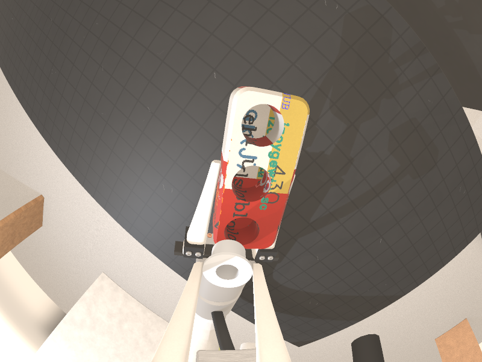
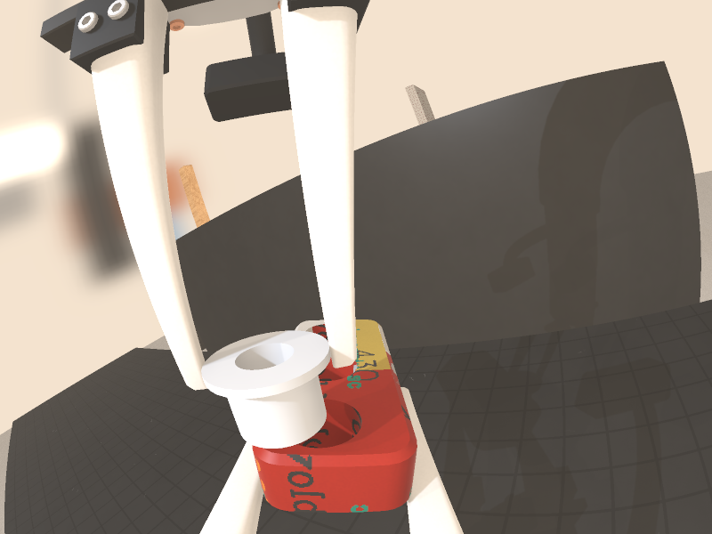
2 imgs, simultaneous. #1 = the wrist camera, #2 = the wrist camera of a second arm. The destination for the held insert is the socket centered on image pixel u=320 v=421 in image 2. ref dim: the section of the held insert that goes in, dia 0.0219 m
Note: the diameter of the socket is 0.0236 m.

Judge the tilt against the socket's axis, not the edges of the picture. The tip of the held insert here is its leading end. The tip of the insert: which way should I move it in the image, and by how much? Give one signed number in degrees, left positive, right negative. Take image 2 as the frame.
8°
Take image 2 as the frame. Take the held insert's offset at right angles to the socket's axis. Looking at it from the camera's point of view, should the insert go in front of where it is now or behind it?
behind
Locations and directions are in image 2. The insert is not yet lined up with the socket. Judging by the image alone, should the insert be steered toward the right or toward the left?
Toward the right
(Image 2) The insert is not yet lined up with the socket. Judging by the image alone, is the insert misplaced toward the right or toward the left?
Toward the left
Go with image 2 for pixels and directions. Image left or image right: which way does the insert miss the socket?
Image left
